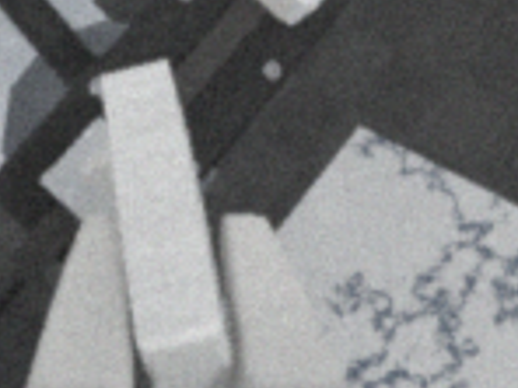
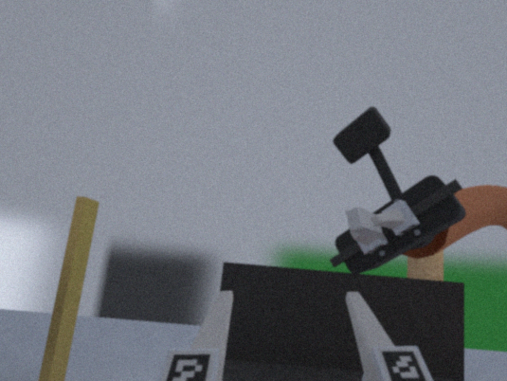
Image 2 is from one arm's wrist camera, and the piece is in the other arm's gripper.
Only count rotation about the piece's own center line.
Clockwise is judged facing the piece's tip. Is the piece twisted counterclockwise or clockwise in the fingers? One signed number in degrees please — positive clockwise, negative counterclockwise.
15.7
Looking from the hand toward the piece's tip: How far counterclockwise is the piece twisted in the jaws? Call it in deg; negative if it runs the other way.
15.7
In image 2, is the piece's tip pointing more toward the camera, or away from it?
Toward
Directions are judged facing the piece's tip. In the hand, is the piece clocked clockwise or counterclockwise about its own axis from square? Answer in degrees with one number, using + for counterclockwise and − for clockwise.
-15.7
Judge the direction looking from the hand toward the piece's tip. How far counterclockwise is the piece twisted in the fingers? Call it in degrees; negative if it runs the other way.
15.7
